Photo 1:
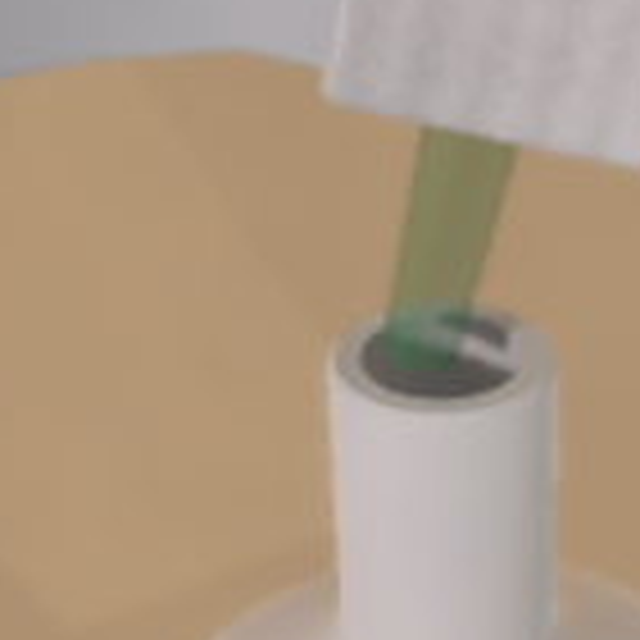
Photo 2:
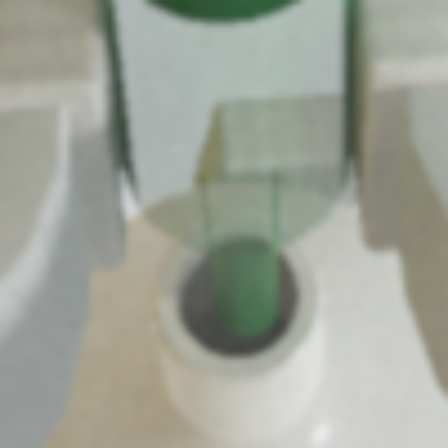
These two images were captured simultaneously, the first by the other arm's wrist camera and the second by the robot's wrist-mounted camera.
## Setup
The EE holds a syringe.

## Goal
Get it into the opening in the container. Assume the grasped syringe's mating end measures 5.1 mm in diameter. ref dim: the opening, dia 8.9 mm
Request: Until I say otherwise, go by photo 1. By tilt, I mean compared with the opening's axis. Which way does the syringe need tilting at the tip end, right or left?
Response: Right
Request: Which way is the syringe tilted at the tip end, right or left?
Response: Left
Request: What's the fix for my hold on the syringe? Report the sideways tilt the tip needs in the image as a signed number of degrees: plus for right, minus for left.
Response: 13°
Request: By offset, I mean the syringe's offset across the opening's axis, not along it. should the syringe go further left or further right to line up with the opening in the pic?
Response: further right
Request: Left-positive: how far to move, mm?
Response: -1.2 mm
